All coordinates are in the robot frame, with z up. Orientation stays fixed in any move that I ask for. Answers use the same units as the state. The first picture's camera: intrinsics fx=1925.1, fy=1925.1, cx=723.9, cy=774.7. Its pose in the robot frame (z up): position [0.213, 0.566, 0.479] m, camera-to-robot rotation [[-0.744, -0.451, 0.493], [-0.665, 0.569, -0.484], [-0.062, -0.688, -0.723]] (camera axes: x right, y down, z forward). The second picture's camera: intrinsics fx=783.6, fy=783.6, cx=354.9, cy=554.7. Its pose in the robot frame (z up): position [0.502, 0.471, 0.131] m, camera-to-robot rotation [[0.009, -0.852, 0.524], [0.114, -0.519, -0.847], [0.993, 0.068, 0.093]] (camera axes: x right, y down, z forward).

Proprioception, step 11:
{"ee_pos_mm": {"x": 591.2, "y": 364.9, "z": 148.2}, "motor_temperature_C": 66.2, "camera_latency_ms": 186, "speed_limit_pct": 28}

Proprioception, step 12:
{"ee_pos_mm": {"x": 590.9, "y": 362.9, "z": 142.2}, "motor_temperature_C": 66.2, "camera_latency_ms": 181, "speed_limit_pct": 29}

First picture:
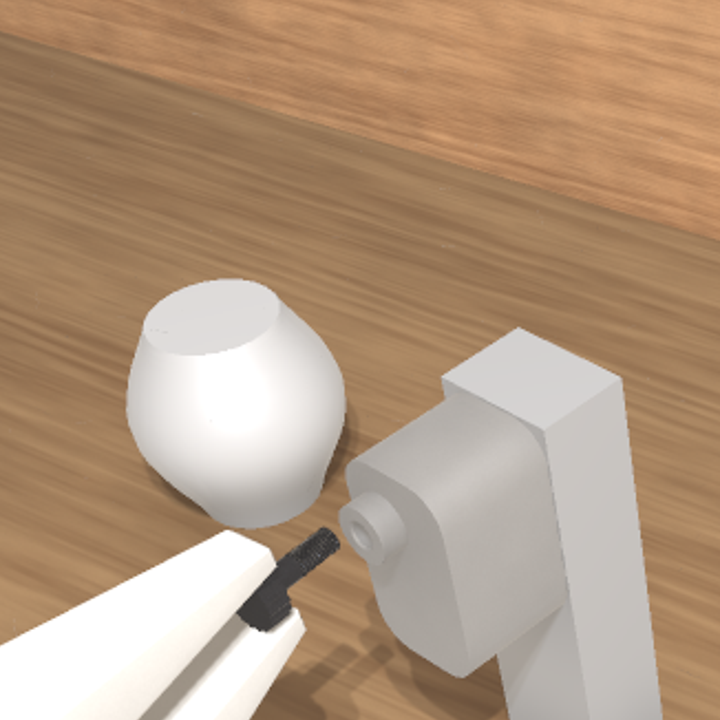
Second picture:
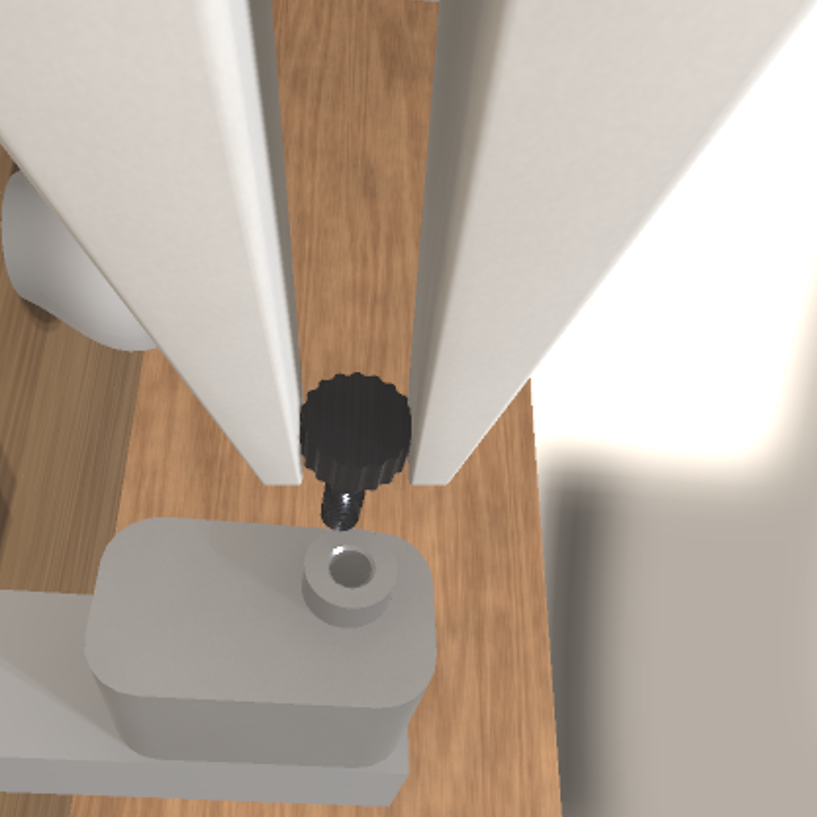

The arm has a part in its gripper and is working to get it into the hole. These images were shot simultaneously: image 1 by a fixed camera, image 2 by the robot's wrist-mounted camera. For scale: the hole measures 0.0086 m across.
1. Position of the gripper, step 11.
{"x": 591.2, "y": 364.9, "z": 148.2}

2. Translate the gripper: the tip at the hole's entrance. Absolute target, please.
{"x": 581.5, "y": 358.8, "z": 145.0}

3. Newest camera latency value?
181 ms
